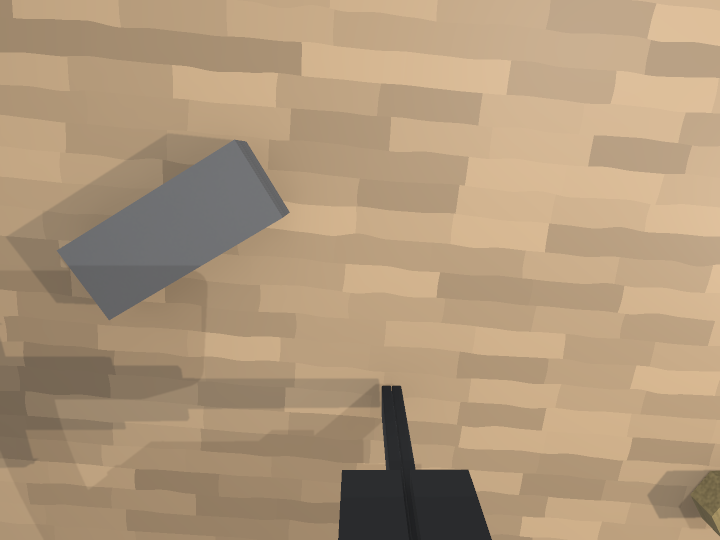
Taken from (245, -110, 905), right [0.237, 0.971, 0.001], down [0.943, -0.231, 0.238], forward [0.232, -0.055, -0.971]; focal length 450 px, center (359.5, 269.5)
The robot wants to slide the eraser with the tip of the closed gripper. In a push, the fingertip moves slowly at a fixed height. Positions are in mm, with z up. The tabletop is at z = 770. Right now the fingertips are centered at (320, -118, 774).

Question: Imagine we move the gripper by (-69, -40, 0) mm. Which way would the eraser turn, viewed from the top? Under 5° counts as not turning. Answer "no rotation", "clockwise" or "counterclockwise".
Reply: counterclockwise

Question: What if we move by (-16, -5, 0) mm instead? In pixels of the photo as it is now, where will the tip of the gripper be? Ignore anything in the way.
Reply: (364, 357)

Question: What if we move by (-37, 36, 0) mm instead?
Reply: (482, 264)
